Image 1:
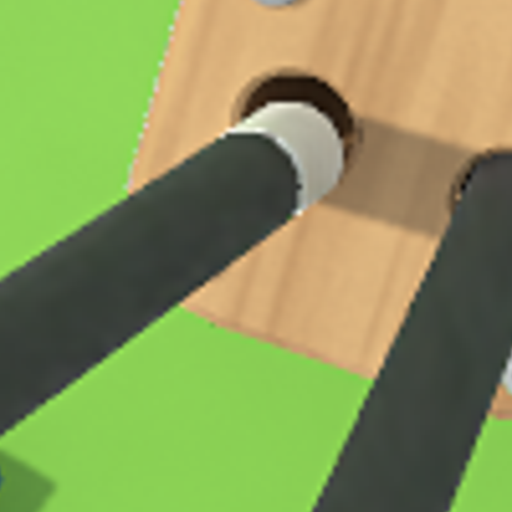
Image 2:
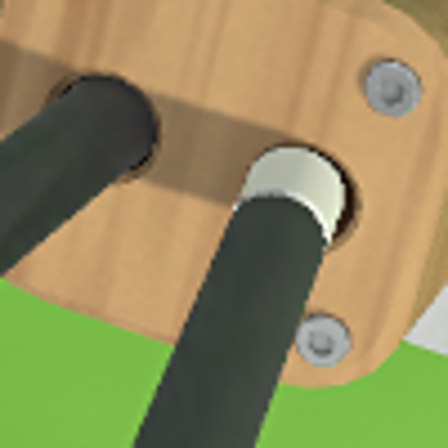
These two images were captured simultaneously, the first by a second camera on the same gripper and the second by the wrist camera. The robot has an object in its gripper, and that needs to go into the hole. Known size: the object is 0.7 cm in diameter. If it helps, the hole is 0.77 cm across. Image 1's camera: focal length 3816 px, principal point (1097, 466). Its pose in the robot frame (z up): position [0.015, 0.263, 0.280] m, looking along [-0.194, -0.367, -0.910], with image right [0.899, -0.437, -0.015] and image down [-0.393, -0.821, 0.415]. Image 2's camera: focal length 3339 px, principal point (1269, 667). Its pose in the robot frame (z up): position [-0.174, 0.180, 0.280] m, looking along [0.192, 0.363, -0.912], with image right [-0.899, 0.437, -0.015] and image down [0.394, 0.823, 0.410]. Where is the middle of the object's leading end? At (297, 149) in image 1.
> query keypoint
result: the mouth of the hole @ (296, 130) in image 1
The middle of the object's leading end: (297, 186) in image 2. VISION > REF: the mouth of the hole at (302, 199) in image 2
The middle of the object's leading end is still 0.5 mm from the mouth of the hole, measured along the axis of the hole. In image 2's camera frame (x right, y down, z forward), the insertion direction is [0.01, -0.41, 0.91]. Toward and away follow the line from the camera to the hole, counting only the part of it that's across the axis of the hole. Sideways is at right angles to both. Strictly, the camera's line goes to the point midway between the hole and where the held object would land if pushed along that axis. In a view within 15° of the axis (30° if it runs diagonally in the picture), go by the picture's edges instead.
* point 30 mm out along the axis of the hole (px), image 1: (193, 297)
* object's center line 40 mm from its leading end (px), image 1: (72, 305)
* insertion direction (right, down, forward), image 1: [0.01, -0.41, 0.91]
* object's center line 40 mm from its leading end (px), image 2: (202, 425)
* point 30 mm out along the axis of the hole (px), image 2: (177, 325)
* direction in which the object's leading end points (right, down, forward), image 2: [-0.09, -0.51, 0.85]
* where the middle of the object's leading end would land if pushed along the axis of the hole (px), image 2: (299, 184)
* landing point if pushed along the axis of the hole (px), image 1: (298, 146)
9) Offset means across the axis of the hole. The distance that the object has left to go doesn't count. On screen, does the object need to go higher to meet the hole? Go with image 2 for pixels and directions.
No
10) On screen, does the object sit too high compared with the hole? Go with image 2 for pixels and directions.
Yes
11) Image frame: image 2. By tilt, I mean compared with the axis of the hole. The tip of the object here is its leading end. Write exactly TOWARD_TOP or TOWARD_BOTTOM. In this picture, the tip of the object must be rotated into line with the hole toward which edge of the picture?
TOWARD_BOTTOM
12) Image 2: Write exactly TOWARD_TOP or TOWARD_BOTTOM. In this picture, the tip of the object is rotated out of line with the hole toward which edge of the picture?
TOWARD_TOP
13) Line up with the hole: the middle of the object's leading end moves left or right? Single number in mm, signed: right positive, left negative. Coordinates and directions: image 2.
0.1
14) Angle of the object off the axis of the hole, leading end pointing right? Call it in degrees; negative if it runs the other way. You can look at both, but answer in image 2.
-6.3
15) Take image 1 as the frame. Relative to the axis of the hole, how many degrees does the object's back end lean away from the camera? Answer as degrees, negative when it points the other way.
-2.1
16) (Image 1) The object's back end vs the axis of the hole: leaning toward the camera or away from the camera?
toward
